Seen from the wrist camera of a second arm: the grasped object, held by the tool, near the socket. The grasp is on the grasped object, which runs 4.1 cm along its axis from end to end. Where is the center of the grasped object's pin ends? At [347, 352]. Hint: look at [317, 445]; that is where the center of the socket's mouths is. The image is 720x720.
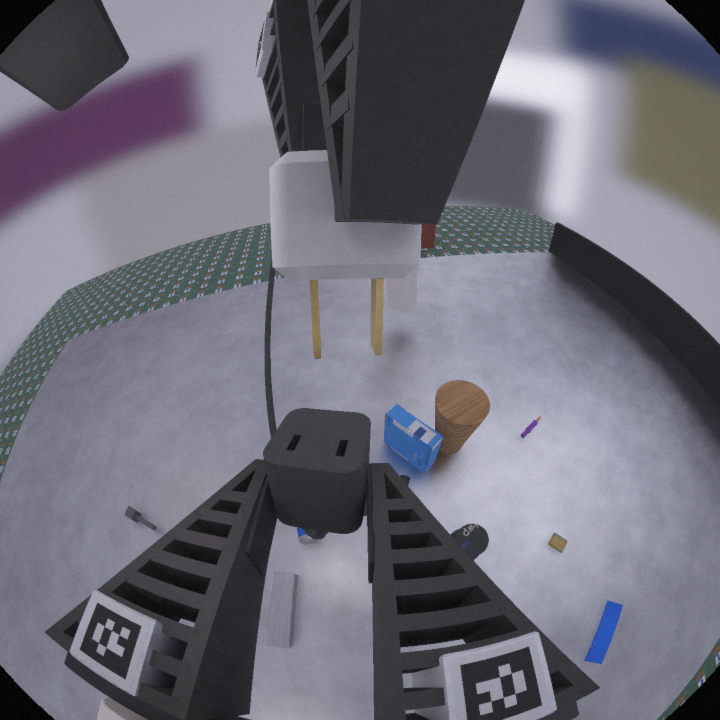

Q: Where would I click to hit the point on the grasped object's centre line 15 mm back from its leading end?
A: [345, 283]
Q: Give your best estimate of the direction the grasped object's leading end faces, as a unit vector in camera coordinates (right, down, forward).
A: [0.00, 0.91, 0.41]
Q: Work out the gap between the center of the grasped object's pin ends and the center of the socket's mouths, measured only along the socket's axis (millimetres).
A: 25
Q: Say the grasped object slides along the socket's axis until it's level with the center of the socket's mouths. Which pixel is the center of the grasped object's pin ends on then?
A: [347, 446]
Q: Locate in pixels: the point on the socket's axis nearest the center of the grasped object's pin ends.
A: [312, 351]
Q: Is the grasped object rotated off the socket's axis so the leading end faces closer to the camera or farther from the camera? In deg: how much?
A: 4.1° farther
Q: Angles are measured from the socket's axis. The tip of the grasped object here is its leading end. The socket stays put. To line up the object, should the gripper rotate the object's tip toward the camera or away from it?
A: Rotate the tip 4.1° toward the camera.
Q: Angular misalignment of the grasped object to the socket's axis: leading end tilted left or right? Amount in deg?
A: 1.4° right
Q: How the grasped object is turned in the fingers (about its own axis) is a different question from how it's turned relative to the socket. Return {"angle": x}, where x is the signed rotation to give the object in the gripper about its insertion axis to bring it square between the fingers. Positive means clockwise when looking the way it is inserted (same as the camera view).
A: {"angle": -17.0}
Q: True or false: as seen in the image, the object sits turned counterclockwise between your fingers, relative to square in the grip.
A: False
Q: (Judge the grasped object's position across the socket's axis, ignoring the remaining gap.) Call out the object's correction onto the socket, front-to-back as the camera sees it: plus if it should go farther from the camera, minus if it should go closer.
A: +1 mm
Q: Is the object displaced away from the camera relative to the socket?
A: No
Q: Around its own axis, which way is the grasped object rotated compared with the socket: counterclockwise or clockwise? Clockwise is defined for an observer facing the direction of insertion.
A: counterclockwise
